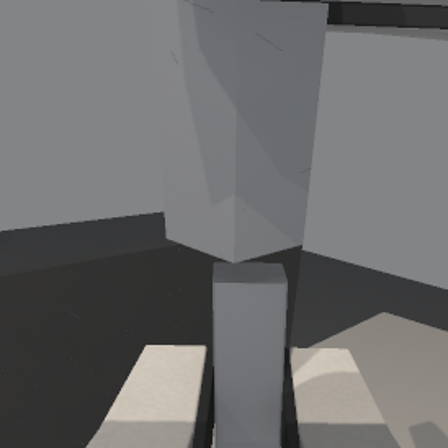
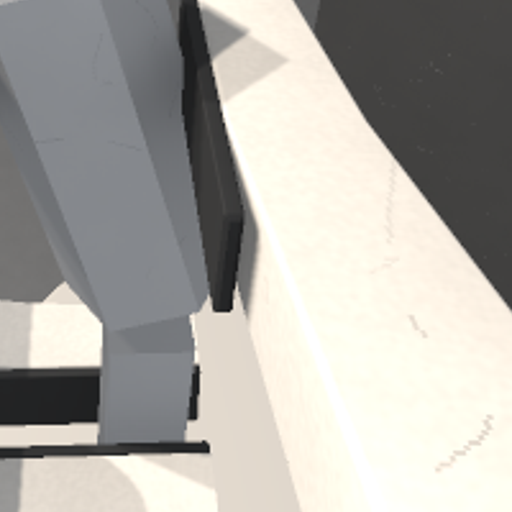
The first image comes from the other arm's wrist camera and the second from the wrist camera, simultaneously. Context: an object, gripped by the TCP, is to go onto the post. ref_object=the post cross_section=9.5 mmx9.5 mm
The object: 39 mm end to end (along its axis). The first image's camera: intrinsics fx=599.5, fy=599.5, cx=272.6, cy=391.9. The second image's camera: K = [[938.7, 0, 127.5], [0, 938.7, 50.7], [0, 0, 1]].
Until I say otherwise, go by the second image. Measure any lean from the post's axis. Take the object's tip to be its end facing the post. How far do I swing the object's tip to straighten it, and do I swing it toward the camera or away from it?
3.1°, toward the camera
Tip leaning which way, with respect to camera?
Away from the camera.
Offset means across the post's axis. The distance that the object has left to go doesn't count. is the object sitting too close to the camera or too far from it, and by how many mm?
too far from the camera, 1.7 mm
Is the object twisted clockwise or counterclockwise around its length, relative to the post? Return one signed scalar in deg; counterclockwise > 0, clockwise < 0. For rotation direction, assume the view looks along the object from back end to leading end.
-2.3
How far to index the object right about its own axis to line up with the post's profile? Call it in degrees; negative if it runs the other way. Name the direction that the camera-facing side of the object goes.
+2.3
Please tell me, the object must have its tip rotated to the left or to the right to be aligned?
To the left.
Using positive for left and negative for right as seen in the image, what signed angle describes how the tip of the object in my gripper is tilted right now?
-17.2°
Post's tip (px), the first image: (249, 272)
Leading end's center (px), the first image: (236, 223)
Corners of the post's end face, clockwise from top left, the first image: (213, 262), (281, 263), (288, 283), (212, 282)
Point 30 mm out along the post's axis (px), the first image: (253, 3)
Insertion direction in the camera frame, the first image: [-0.03, 0.89, 0.46]
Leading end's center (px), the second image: (150, 266)
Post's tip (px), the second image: (148, 320)
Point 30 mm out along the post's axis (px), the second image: (165, 93)
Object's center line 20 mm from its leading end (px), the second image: (101, 123)
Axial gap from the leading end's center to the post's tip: 6.3 mm
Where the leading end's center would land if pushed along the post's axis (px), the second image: (147, 308)
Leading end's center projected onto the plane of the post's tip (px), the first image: (235, 272)
